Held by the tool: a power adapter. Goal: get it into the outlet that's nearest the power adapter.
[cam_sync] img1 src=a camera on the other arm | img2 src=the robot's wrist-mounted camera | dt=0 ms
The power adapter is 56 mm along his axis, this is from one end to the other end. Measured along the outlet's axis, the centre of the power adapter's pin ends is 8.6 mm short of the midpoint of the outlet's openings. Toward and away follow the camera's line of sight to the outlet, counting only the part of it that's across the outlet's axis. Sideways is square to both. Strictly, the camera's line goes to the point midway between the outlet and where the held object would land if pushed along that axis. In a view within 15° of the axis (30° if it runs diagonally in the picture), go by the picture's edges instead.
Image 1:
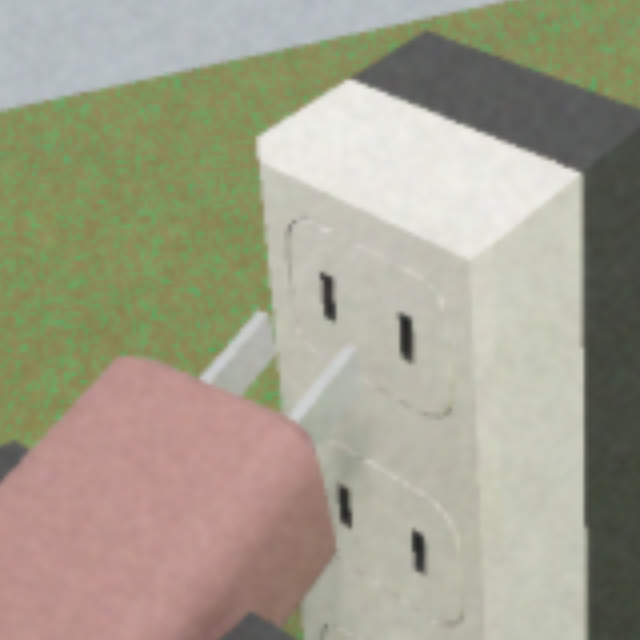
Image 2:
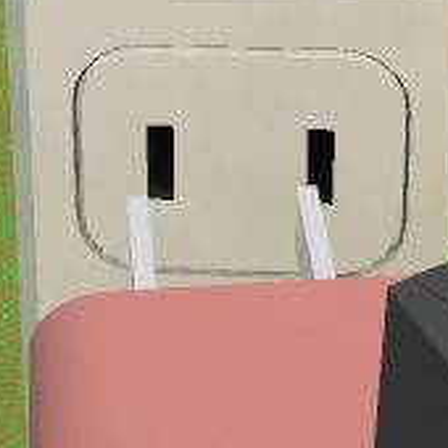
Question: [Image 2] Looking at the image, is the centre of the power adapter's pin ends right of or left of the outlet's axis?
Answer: left
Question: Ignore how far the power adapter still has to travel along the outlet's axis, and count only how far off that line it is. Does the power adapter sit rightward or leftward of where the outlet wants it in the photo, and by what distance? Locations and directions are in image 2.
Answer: Leftward, 1.2 mm
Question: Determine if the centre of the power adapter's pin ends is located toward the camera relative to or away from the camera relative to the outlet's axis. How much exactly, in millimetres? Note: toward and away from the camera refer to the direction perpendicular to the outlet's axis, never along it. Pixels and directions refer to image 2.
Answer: 0.6 mm toward
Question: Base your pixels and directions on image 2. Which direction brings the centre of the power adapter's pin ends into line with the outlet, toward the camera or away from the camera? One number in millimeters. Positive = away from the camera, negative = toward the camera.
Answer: 0.6
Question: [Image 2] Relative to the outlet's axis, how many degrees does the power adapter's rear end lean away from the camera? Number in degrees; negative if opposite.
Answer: 7.3
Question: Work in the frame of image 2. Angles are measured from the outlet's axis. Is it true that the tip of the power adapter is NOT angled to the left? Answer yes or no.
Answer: no
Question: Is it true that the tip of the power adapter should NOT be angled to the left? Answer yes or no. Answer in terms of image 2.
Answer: yes
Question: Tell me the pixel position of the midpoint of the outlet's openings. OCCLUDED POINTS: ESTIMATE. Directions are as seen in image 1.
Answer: (366,317)
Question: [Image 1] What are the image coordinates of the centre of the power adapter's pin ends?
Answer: (312,346)
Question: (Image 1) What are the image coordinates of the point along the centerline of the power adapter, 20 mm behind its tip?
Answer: (213,468)
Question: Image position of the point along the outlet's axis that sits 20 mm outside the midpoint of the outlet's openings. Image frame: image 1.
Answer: (253,406)
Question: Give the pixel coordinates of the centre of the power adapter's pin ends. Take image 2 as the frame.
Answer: (221,219)
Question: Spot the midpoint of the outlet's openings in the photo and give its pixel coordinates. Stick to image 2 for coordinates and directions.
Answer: (239,165)
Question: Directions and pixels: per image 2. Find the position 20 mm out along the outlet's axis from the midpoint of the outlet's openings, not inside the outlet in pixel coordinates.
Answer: (231,319)
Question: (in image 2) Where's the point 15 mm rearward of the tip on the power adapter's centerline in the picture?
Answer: (242,366)
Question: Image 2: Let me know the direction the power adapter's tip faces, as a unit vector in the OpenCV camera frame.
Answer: [-0.05, -0.50, 0.86]
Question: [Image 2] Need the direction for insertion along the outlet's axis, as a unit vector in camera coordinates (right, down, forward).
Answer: [0.09, -0.38, 0.92]
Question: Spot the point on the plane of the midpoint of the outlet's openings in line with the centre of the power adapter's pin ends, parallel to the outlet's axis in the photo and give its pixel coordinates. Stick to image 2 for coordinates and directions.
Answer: (225,157)
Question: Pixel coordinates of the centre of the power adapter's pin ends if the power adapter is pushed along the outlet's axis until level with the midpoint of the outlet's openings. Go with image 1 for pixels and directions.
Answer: (359,309)
